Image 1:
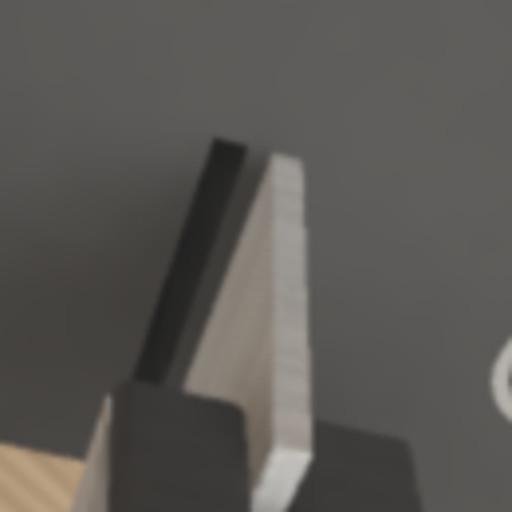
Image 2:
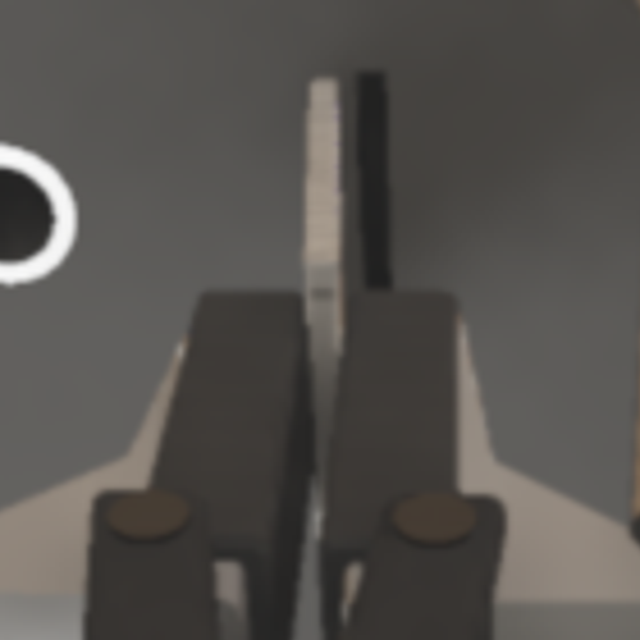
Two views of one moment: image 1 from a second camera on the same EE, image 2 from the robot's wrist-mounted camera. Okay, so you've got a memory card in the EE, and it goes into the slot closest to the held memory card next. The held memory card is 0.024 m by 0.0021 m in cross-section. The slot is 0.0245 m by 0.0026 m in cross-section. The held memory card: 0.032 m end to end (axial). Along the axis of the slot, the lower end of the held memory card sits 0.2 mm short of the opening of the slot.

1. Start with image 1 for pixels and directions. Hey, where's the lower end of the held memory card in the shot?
(235, 288)
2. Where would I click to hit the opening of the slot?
(183, 278)
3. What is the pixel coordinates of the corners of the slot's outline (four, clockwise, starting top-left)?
(213, 136), (249, 145), (157, 403), (125, 396)
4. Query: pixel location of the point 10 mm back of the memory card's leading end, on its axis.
(233, 369)
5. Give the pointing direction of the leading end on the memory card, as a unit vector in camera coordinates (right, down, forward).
[0.03, -0.67, 0.74]
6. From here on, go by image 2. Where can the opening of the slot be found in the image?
(374, 207)
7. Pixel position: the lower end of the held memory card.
(327, 213)
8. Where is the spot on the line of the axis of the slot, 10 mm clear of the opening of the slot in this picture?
(373, 262)
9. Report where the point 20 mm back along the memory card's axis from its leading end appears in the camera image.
(327, 330)
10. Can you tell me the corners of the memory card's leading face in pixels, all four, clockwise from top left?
(310, 80), (336, 79), (343, 336), (319, 337)
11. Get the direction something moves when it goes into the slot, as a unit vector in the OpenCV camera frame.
[-0.04, -0.45, 0.89]
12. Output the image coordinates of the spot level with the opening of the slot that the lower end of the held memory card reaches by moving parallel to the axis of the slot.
(327, 212)
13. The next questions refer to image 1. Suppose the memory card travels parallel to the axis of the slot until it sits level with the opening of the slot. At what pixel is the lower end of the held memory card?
(235, 286)
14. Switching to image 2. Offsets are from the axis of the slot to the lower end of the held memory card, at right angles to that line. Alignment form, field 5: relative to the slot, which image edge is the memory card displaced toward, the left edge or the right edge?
Left edge
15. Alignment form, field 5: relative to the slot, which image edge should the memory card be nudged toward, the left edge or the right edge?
Right edge
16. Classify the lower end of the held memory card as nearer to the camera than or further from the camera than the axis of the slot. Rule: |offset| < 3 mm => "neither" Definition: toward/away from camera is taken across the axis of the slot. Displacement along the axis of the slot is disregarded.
neither
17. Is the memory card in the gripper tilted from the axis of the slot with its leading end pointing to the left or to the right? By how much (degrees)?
2° left
